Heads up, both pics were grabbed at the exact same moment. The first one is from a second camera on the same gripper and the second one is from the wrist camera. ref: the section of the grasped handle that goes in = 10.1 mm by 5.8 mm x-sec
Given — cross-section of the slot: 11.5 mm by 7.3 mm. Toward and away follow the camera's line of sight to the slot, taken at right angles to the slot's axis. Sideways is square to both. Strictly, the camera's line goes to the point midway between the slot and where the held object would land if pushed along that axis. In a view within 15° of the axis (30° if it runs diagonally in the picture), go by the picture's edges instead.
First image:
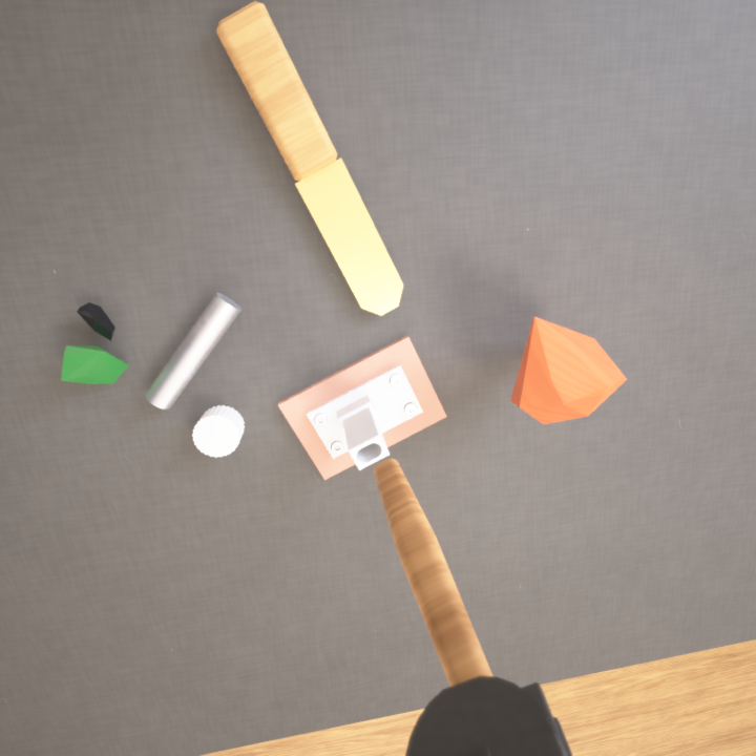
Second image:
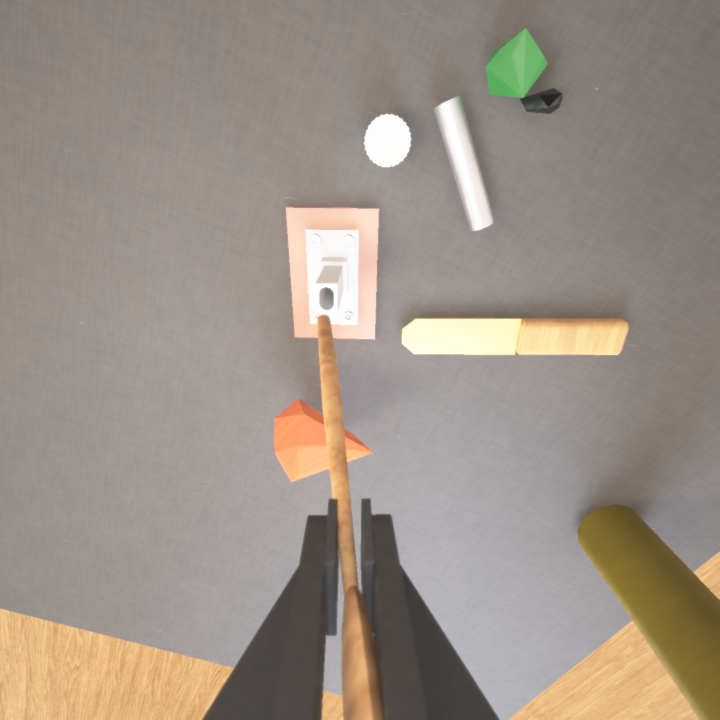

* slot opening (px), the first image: [369, 453]
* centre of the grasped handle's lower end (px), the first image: [384, 465]
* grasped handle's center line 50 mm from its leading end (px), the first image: [408, 523]
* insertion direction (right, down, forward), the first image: [-0.14, -0.29, 0.95]
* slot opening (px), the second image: [326, 299]
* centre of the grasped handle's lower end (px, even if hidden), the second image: [323, 321]
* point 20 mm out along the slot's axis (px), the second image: [321, 313]
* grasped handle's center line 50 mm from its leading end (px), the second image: [329, 381]
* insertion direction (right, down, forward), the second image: [0.04, -0.46, 0.89]
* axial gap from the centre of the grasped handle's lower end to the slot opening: 17 mm
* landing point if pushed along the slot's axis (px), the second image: [327, 308]
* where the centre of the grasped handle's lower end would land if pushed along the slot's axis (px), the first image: [378, 447]
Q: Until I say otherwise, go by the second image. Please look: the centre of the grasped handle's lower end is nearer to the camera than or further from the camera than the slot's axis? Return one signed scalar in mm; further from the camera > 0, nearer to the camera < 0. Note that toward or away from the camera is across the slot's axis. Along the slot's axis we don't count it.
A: 4
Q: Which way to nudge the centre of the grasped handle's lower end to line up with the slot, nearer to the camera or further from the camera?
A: nearer
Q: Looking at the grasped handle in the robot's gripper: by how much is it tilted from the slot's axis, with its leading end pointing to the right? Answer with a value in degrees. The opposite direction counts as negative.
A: -9.5
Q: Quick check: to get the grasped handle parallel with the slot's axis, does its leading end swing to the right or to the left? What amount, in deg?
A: right, 9.5°
